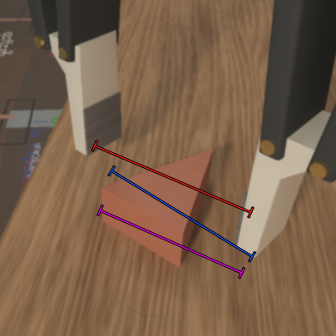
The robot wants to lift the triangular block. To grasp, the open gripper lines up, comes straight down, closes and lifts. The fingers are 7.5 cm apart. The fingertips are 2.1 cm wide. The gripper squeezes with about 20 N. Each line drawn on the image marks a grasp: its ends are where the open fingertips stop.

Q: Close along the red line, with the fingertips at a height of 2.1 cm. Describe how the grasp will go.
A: A finger catches its edge, and pushes it aside.
